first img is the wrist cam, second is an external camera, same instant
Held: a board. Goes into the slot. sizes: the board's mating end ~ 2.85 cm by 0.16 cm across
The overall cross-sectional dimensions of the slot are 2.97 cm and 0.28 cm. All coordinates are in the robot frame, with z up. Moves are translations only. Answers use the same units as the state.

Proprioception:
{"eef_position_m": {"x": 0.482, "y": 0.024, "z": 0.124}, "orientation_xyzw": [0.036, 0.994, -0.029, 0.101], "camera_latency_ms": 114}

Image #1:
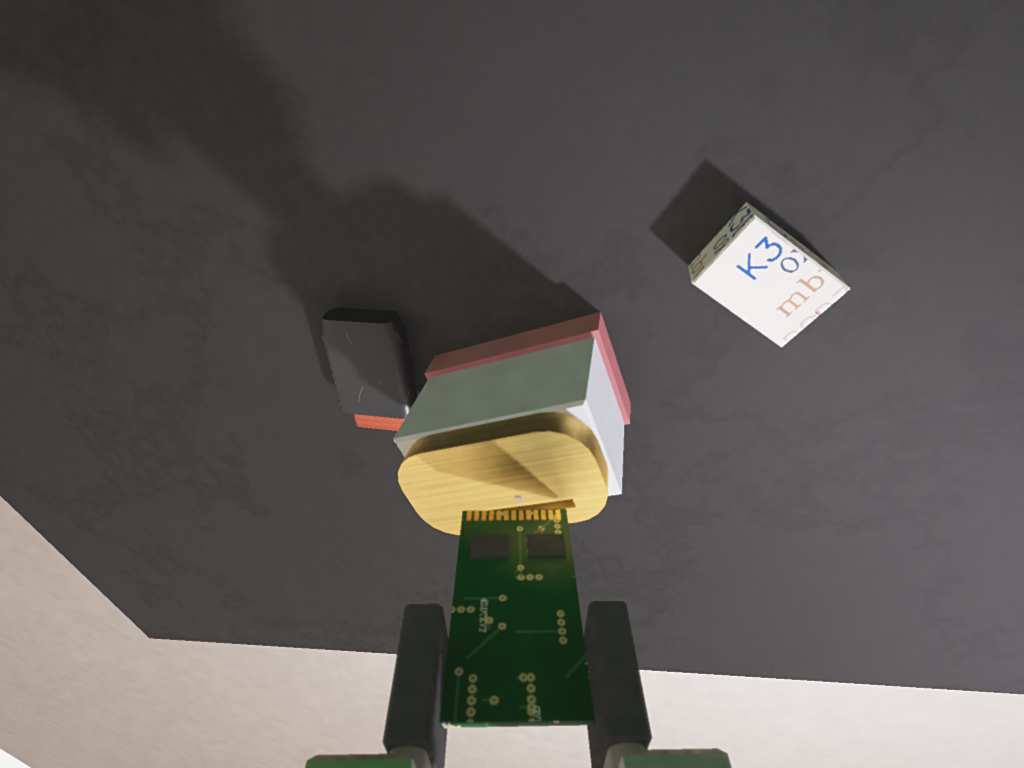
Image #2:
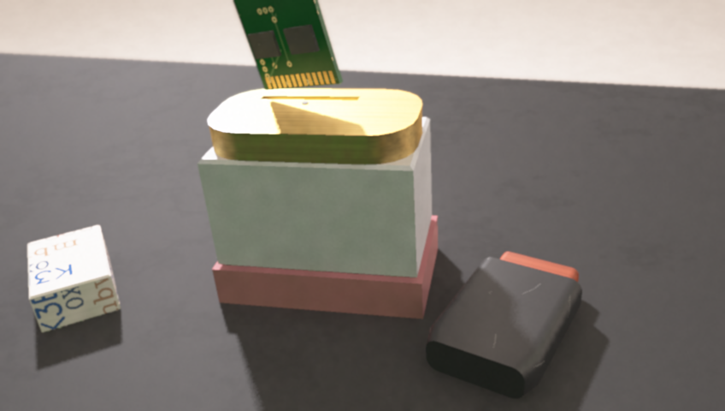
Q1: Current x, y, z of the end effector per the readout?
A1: {"x": 0.482, "y": 0.024, "z": 0.124}
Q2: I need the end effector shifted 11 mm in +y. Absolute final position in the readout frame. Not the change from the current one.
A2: {"x": 0.482, "y": 0.035, "z": 0.124}
